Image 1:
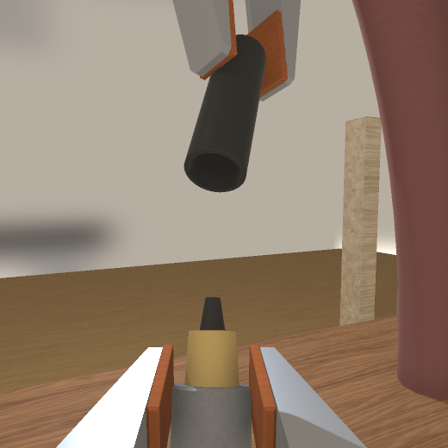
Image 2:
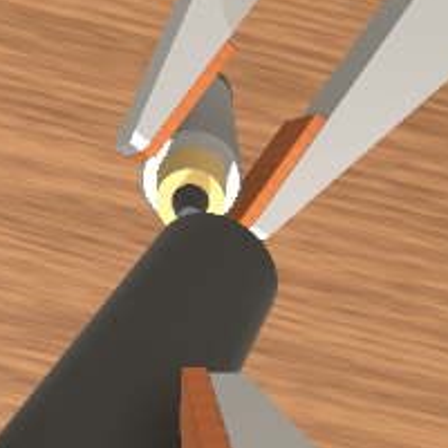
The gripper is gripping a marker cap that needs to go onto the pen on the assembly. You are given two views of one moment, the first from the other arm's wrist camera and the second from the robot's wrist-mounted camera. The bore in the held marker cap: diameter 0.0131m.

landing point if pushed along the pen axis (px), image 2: x=211, y=193
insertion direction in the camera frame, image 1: [-0.01, 0.96, -0.30]
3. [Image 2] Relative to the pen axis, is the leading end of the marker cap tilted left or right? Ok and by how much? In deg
17° right
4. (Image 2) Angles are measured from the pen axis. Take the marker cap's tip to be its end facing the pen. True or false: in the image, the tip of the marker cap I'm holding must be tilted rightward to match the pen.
False
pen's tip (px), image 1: x=212, y=298
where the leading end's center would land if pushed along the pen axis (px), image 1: x=213, y=295
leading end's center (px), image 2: x=213, y=271
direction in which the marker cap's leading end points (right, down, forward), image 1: [-0.18, 0.83, -0.53]
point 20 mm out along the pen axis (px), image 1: x=213, y=218
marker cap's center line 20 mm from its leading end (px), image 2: x=157, y=360
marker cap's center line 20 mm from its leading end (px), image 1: x=227, y=118
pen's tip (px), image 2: x=189, y=218
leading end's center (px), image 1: x=214, y=172
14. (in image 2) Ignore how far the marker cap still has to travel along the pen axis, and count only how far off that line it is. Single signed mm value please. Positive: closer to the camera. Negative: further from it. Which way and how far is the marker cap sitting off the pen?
4.0
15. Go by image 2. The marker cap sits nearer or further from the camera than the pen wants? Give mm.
Nearer, 4.0 mm.
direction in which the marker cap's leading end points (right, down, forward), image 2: [0.43, -0.28, 0.86]
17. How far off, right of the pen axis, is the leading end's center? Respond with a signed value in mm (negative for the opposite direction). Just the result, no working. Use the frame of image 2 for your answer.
3.2
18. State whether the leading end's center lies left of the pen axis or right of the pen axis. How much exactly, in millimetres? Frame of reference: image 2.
3.2 mm right
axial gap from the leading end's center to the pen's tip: 30.3 mm
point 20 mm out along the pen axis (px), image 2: x=187, y=269
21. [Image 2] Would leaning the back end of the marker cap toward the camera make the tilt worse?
No
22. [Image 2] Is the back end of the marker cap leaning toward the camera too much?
No
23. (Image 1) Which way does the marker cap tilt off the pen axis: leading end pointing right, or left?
left
